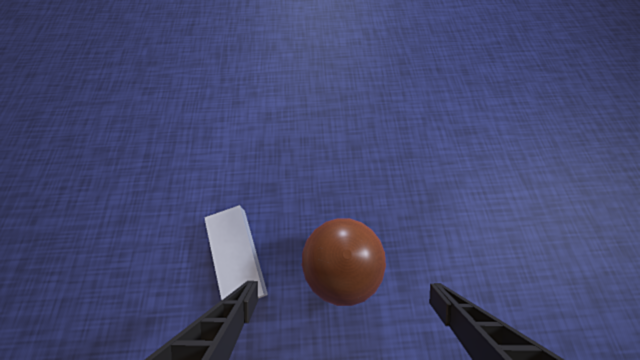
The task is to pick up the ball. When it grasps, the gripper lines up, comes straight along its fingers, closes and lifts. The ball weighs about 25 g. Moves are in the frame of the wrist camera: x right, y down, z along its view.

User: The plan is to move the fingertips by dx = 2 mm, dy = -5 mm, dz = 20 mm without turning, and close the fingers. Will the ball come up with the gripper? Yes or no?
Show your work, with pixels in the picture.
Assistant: Open fingertips: [271, 262] and [415, 264]
Their height above the table: 26 mm
Way in: clear.
The fingers overlap it by 17 mm from their tips.
Width at the pads: 41 mm
Once gripped, the pads press on it about 15° from head-on.
Weight: about 25 g
Center of mass: [343, 260]
The pads can hold that.
Answer: Yes

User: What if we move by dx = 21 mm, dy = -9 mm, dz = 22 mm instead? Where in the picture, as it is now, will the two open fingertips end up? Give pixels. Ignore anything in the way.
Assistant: [308, 254] and [450, 256]

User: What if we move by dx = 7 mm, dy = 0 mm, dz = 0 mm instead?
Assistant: [274, 290] and [445, 293]

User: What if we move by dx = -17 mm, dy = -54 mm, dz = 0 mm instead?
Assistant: [217, 163] and [388, 165]

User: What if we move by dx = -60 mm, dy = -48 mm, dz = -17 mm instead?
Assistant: [79, 176] and [281, 179]

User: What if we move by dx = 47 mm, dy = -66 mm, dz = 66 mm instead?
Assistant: [350, 152] and [456, 153]

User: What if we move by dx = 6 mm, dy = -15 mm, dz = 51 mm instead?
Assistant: [287, 231] and [404, 233]
